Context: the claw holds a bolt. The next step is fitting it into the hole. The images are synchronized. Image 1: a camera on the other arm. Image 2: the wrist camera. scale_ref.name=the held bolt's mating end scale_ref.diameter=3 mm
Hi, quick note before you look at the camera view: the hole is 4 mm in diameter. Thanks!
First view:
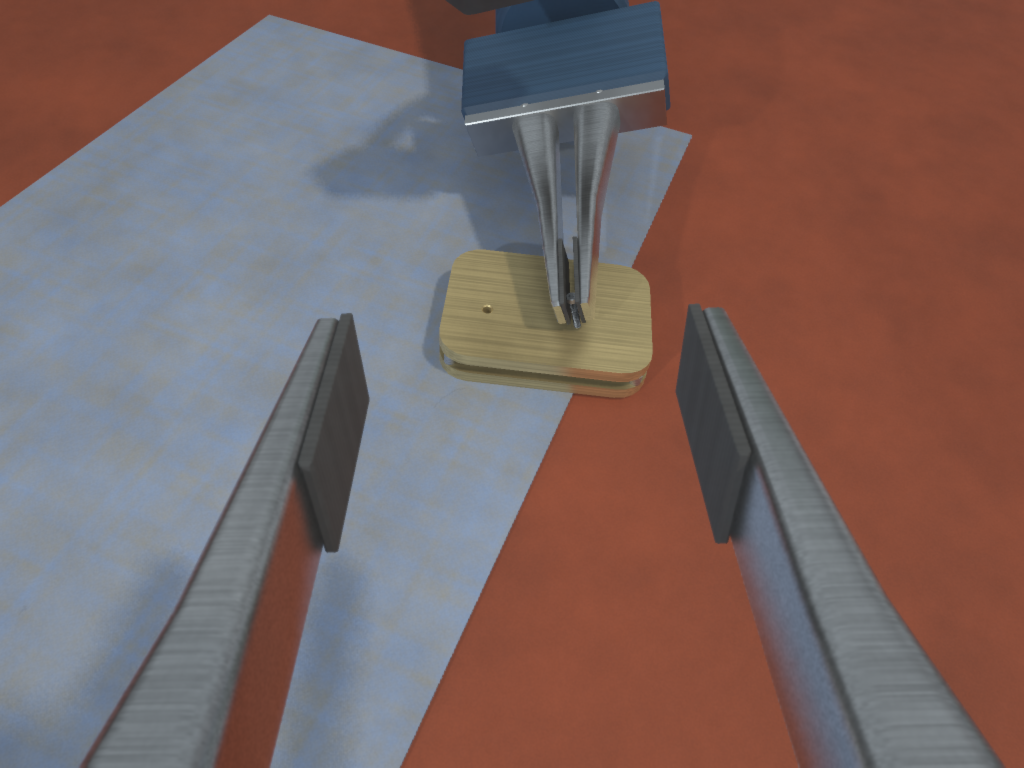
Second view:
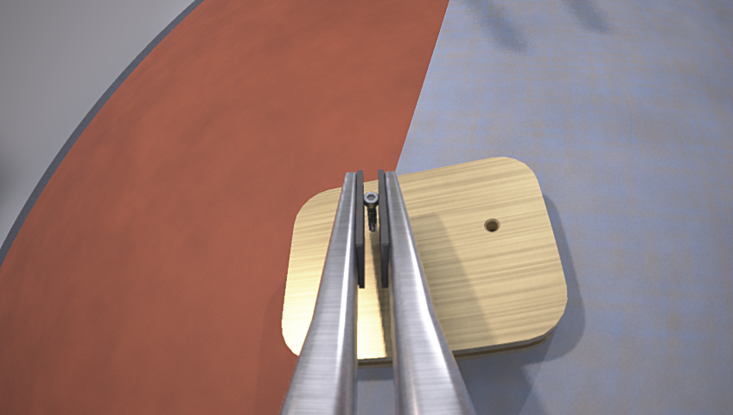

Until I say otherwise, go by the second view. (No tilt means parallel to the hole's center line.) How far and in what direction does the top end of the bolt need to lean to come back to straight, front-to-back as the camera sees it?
3.5° away from the camera

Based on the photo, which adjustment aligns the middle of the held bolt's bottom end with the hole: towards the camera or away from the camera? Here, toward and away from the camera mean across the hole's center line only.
towards

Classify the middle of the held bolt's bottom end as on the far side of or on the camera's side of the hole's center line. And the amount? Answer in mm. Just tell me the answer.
far side, 13.4 mm

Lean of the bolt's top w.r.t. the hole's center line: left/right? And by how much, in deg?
right, 15.6°
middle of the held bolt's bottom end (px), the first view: x=577, y=325
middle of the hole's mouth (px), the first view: x=487, y=309
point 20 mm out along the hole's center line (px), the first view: x=489, y=274
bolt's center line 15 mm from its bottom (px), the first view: x=572, y=300
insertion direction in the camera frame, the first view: [-0.07, 0.62, 0.78]
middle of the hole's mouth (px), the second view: x=492, y=225
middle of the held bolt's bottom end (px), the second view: x=373, y=228
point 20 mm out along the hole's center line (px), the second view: x=488, y=187
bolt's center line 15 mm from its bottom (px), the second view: x=371, y=202
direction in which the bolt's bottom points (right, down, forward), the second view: [0.05, 0.58, 0.82]
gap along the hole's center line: 1.6 mm
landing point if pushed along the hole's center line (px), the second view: x=374, y=231
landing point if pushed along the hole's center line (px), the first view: x=577, y=328
